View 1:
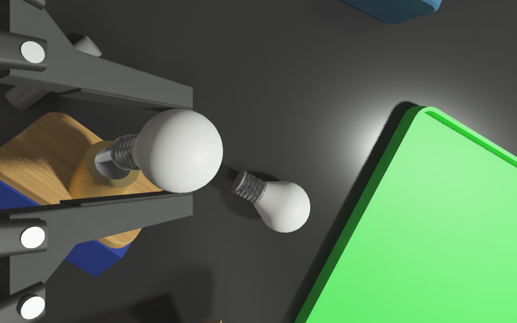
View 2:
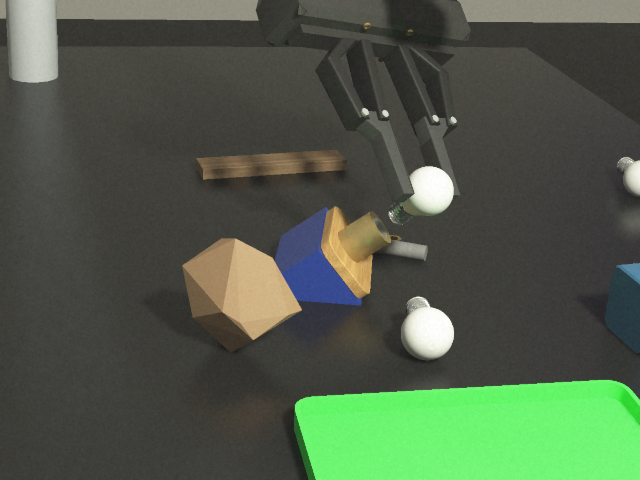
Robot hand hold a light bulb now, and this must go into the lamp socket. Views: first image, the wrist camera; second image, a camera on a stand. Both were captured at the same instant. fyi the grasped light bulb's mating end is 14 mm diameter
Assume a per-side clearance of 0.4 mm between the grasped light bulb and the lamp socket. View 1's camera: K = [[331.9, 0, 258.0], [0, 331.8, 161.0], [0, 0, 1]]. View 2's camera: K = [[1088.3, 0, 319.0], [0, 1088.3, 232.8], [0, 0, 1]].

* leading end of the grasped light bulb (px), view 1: [125, 152]
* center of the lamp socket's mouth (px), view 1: [113, 163]
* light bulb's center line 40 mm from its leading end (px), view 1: [199, 150]
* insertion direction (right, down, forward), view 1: [-0.64, 0.46, 0.62]
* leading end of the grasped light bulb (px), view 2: [396, 215]
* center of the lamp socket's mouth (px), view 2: [380, 227]
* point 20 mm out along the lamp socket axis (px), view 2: [408, 209]
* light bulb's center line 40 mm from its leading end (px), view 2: [438, 183]
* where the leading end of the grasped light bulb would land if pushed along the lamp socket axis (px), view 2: [379, 226]
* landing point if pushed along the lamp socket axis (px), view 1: [114, 166]
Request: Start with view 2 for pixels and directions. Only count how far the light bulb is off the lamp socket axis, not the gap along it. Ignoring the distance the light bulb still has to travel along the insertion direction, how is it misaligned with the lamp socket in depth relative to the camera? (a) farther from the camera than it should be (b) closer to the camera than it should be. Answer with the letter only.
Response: b
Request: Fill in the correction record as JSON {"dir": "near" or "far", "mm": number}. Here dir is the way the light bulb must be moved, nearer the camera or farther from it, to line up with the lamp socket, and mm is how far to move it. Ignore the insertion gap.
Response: {"dir": "far", "mm": 1}
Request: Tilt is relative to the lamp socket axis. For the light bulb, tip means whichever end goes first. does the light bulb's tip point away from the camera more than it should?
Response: yes
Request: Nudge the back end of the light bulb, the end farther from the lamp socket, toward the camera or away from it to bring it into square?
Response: Away from it
